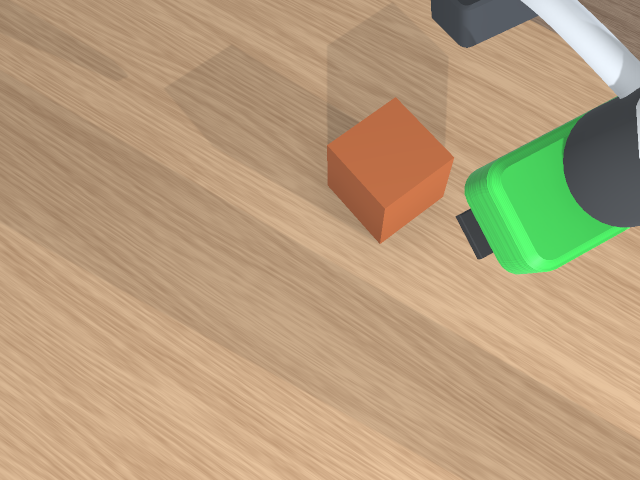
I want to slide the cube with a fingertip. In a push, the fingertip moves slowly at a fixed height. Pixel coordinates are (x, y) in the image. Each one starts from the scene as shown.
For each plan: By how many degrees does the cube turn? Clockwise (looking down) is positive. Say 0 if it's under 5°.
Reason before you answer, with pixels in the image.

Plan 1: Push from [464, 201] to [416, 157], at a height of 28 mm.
Center of mass: [387, 172]
Looking along the push, its line passes 23 mm right of the center of mass.
Pushing on the right turns it counterclockwise.
Answer: -28

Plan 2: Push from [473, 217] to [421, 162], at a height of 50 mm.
Center of mass: [387, 172]
Looking along the push, its line passes 15 mm right of the center of mass.
Pushing on the right turns it counterclockwise.
Answer: -12

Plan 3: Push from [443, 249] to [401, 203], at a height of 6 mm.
Center of mass: [387, 172]
Looking along the push, its line passes 1 mm right of the center of mass.
That leaves almost no lever to turn it.
Answer: 0
